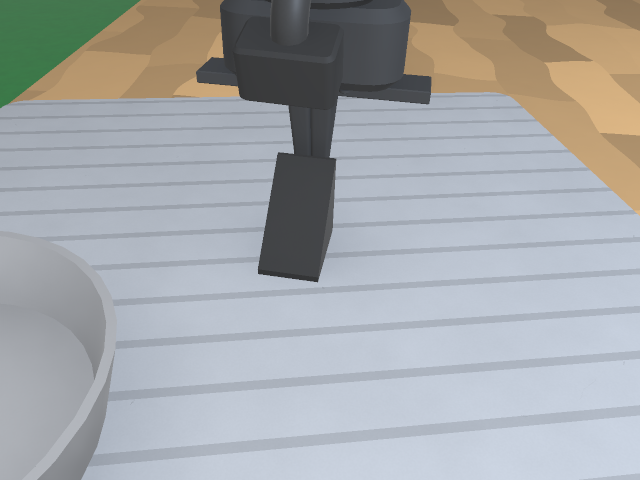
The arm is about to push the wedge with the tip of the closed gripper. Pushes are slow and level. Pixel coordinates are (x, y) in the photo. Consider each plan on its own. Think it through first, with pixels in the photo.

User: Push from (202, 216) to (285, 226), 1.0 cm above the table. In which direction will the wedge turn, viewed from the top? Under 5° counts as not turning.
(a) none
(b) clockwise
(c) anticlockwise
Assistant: Center of mass: (300, 219)
The line of the push goes through the center of mass.
That leaves almost no lever to turn it.
Answer: a

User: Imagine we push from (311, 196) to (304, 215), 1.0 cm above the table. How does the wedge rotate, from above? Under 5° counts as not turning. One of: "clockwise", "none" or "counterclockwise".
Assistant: Center of mass: (300, 219)
The line of the push goes through the center of mass.
That leaves almost no lever to turn it.
Answer: none

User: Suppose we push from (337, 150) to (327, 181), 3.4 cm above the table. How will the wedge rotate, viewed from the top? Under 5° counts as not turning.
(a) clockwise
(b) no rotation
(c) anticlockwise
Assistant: Center of mass: (300, 219)
Looking along the push, its line passes 1.2 cm left of the center of mass.
Pushing on the left turns it clockwise.
Answer: a

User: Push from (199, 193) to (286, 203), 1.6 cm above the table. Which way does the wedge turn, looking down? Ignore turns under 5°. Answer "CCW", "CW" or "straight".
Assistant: Center of mass: (300, 219)
Looking along the push, its line passes 1.2 cm left of the center of mass.
Pushing on the left turns it clockwise.
Answer: CW

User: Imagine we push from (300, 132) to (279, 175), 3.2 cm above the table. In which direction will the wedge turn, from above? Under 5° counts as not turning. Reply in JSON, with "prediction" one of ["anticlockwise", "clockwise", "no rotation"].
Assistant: Center of mass: (300, 219)
Looking along the push, its line passes 1.3 cm right of the center of mass.
Pushing on the right turns it counterclockwise.
Answer: {"prediction": "anticlockwise"}

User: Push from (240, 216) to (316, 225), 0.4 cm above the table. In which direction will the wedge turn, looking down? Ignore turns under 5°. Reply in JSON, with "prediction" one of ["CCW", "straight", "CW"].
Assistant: Center of mass: (300, 219)
Looking along the push, its line passes 1.2 cm left of the center of mass.
Pushing on the left turns it clockwise.
Answer: {"prediction": "CW"}
